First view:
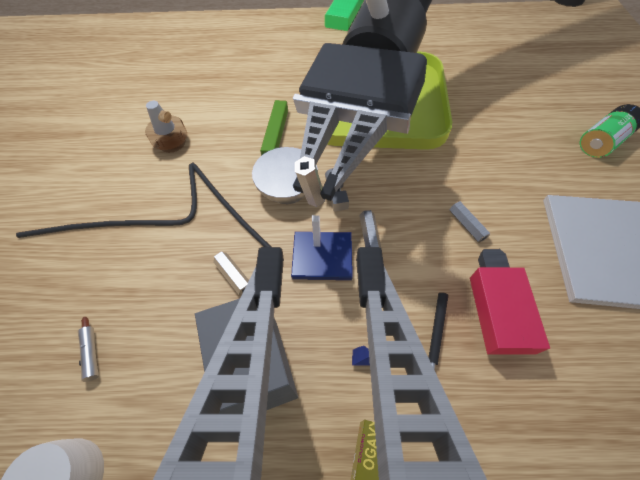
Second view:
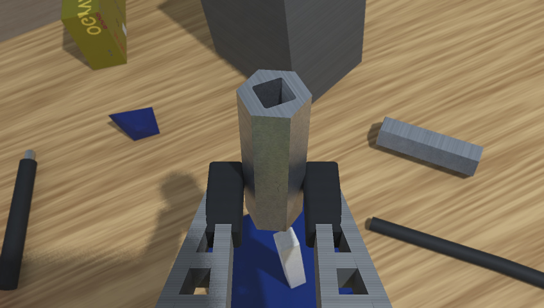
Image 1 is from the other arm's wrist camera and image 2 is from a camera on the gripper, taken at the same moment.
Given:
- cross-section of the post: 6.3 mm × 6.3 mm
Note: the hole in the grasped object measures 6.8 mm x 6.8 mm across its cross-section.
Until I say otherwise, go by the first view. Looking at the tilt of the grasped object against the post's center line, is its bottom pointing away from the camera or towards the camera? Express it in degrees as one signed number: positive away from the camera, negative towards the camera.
5
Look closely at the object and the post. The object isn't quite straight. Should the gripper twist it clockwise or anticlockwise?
clockwise
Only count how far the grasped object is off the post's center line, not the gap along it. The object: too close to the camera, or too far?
Too far
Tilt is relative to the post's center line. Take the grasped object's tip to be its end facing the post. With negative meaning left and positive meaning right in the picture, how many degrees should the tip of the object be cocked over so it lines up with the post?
-9°
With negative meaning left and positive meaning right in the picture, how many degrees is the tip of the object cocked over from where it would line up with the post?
9°
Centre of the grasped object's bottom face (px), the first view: (316, 199)
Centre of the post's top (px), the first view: (315, 218)
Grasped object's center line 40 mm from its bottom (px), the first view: (305, 167)
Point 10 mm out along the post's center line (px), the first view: (315, 211)
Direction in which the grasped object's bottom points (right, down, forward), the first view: [0.18, 0.41, 0.89]
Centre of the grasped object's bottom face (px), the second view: (273, 209)
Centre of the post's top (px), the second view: (285, 238)
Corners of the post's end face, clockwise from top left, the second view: (274, 234), (290, 227), (297, 242), (281, 249)
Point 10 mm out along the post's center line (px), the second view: (282, 226)
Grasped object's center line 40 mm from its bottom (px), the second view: (273, 100)
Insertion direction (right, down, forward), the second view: [0.11, 0.50, 0.86]
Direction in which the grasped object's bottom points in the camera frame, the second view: [0.00, 0.63, 0.78]
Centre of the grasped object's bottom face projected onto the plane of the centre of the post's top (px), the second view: (282, 242)
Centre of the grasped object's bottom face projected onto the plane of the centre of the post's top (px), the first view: (317, 217)
